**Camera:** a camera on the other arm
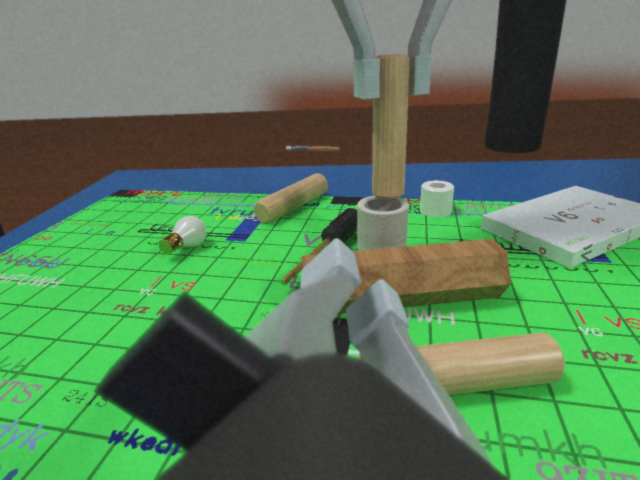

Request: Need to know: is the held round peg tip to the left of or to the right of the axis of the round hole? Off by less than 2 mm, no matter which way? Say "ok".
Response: Right

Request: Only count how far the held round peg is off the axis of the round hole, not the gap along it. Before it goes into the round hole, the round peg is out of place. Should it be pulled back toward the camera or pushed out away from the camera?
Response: Pulled back

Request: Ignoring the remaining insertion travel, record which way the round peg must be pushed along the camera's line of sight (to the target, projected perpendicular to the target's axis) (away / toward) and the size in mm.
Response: Toward, 8.6 mm

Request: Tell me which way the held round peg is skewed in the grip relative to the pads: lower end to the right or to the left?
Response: Left

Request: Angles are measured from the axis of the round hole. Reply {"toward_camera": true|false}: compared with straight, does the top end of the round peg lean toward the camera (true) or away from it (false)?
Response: {"toward_camera": false}

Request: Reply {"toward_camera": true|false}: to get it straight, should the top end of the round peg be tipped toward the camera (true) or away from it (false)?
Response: {"toward_camera": true}
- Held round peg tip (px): [387, 195]
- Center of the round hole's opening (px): [382, 203]
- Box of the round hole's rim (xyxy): [364, 197, 401, 210]
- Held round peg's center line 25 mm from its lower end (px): [388, 156]
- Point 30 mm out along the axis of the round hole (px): [384, 157]
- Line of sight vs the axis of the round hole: 68 degrees
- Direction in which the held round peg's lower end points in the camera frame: [0.03, 0.93, 0.36]
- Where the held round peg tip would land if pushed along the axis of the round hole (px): [387, 198]
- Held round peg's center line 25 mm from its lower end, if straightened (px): [389, 157]
